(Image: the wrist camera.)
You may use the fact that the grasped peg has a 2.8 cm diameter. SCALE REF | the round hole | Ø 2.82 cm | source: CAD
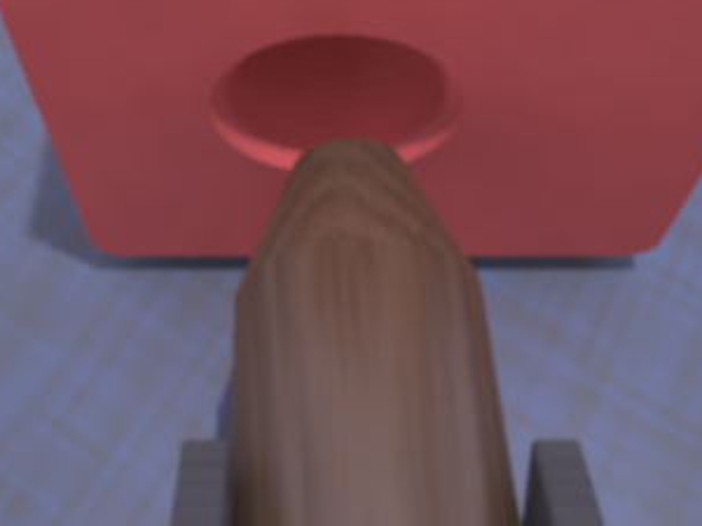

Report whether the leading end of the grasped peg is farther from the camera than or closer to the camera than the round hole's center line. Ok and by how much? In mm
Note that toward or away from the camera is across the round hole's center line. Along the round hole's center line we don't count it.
Farther, 3.4 mm

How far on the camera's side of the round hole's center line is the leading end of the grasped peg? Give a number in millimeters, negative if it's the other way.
-3.4

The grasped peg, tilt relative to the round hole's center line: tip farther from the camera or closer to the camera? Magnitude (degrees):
Farther, 1°

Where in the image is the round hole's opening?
(336, 111)

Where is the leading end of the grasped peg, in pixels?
(348, 168)

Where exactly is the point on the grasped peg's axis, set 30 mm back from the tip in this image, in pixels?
(366, 422)

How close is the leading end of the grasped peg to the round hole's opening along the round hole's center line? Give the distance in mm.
6.3 mm

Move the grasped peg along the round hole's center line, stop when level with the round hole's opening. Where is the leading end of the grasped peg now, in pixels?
(347, 125)

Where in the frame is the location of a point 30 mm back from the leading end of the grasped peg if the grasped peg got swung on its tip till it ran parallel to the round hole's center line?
(355, 425)
